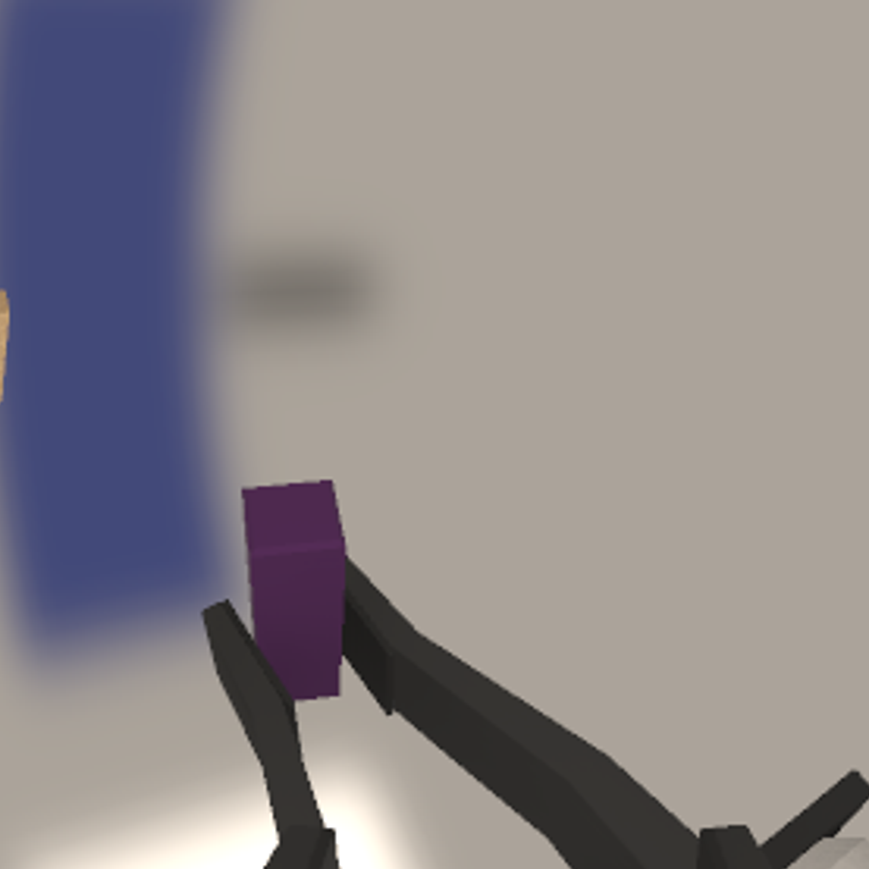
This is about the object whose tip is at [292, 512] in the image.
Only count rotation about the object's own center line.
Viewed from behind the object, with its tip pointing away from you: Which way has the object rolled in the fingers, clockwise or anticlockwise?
Anticlockwise
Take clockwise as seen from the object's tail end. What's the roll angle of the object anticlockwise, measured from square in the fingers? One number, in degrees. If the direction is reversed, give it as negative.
20.6
